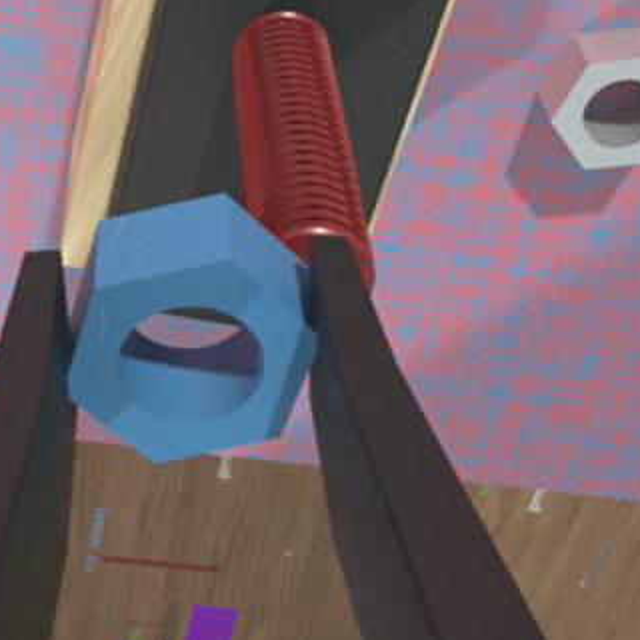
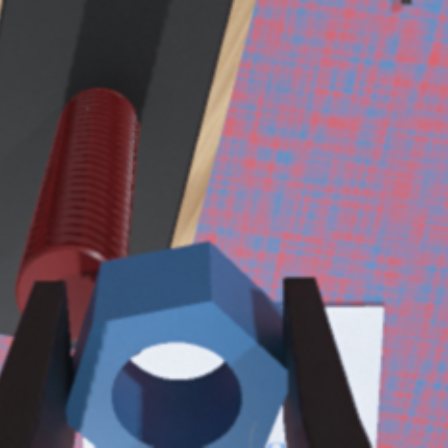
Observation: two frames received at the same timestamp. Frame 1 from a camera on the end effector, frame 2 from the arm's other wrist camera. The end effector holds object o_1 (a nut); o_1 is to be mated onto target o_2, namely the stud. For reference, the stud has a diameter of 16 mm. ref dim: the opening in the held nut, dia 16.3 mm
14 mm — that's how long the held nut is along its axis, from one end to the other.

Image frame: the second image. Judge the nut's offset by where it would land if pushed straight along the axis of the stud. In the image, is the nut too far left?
No
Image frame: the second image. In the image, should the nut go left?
Yes
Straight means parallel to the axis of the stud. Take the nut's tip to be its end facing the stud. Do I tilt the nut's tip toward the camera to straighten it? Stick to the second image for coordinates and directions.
No.
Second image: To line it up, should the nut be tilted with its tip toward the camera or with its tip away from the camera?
Tilt it 2° with its tip away from the camera.
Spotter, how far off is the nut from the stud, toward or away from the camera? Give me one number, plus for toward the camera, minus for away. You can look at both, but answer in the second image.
-0.7 mm
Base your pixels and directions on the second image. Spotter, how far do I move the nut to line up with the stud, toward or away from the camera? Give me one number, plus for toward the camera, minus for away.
+0.7 mm
